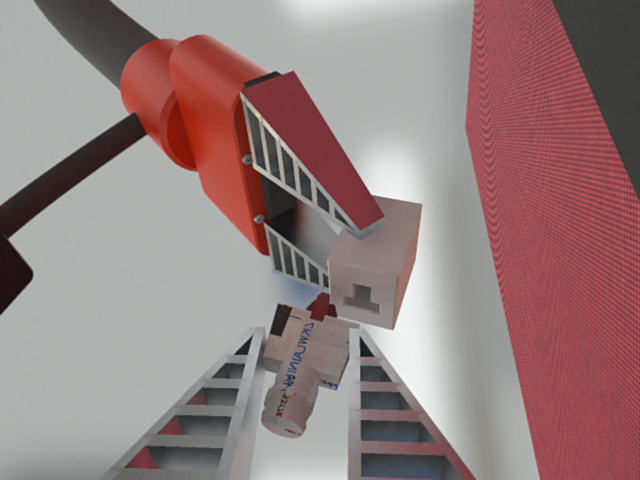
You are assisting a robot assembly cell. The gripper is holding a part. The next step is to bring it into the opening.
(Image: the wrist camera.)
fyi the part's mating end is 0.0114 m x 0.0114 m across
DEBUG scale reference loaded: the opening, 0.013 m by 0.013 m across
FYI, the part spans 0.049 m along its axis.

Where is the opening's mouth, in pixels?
(361, 298)
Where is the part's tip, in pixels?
(325, 299)
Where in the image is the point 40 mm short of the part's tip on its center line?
(291, 399)
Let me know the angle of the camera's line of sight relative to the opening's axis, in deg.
53°
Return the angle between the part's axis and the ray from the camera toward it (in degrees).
52°
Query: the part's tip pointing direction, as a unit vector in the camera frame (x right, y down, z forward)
[0.27, -0.66, 0.70]
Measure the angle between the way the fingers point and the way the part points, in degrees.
13°
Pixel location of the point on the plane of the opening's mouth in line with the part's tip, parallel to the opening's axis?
(328, 292)
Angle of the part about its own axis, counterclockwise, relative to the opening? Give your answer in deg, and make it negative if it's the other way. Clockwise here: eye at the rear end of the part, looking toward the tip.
-7
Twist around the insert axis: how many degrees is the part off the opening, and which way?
7°, clockwise
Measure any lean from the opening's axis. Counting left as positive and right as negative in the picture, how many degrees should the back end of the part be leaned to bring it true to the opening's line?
4°
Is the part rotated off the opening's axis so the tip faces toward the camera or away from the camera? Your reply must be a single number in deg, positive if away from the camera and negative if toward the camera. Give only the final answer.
3
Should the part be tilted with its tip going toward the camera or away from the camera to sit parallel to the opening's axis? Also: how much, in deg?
toward, 3°
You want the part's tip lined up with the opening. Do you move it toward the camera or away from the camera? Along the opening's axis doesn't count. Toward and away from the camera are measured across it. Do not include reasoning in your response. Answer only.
toward
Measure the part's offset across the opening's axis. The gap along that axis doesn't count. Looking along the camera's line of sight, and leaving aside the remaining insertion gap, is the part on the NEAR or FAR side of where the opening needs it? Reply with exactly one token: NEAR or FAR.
FAR
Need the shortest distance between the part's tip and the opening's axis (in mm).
12.7 mm
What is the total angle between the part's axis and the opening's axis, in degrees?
5°
